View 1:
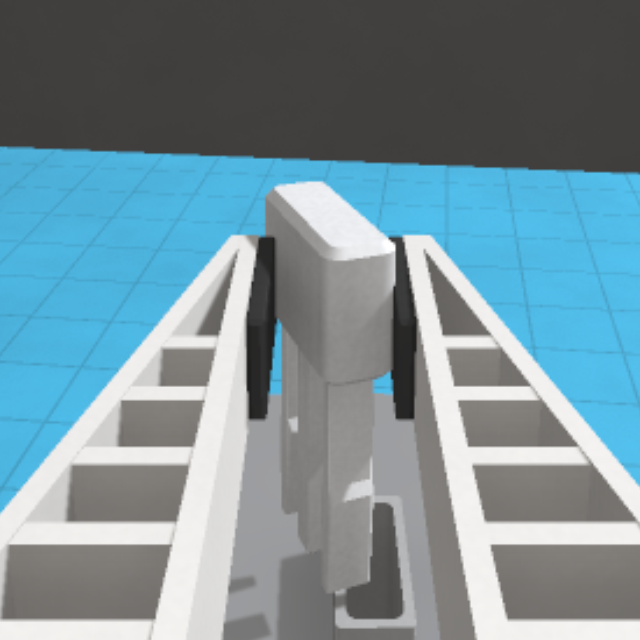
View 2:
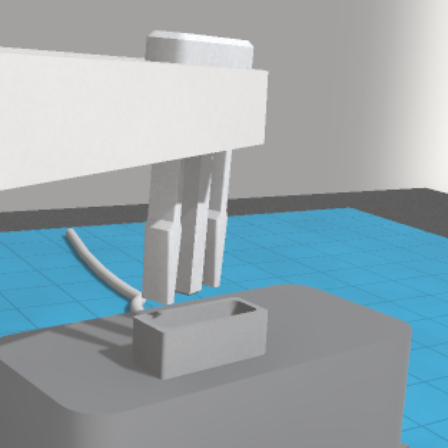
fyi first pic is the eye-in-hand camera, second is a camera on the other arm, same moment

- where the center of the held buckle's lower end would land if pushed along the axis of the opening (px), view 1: [323, 557]
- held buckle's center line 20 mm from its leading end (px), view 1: [324, 393]
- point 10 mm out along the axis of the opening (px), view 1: [372, 486]
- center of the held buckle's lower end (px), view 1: [323, 542]
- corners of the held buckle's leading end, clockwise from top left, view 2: [140, 297], [194, 279], [220, 285], [168, 305]
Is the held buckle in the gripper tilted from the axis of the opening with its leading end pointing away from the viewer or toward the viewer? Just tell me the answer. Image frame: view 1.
toward
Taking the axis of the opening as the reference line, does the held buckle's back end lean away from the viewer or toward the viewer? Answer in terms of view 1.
away
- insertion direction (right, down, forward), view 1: [0.00, 0.97, 0.26]
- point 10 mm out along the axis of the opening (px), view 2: [205, 254]
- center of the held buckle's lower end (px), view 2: [182, 291]
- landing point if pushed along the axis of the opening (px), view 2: [181, 303]
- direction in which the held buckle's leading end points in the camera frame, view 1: [-0.01, 0.98, 0.22]
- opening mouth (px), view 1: [371, 556]
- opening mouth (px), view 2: [202, 313]
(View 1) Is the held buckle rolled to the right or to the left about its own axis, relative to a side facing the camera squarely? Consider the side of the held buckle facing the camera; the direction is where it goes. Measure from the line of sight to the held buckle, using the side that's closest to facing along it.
right
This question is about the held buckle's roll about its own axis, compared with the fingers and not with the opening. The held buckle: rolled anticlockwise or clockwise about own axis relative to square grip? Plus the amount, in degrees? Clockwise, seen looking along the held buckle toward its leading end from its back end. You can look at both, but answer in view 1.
anticlockwise, 22 deg
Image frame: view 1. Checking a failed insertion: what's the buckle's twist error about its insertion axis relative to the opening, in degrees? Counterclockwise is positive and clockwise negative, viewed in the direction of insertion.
21°
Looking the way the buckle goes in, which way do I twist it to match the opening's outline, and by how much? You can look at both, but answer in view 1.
Clockwise, 21°
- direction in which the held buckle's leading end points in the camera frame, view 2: [-0.10, 0.98, 0.18]
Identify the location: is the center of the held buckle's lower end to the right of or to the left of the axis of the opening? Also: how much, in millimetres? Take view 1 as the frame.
left, 5.8 mm
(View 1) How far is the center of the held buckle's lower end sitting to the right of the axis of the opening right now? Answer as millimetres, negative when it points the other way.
-5.8
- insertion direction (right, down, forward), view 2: [-0.06, 0.98, 0.20]
